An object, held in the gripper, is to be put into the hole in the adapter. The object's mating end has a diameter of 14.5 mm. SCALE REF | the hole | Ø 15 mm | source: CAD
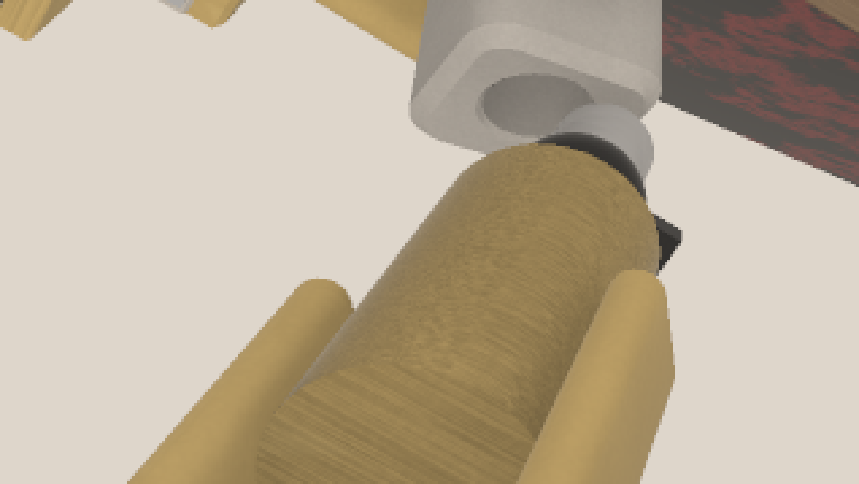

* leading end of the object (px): x=608, y=141
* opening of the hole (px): x=536, y=110
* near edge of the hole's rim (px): x=537, y=77
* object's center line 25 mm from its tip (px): x=556, y=230
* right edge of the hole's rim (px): x=590, y=111
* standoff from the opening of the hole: 3.0 mm
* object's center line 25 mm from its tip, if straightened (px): x=601, y=294
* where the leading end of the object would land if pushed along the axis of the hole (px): x=608, y=124
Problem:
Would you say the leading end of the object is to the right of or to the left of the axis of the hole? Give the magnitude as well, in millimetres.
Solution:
10.2 mm right
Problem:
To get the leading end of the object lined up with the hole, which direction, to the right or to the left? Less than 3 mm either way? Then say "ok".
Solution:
left
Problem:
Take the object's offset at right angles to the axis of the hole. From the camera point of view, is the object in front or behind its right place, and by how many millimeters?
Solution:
Behind, 3.1 mm
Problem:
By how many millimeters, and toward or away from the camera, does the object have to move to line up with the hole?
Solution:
3.1 mm toward the camera.
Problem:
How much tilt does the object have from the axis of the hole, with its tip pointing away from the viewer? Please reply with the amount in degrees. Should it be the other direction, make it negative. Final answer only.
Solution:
25
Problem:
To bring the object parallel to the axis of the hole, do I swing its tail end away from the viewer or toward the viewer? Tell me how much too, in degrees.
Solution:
25° away
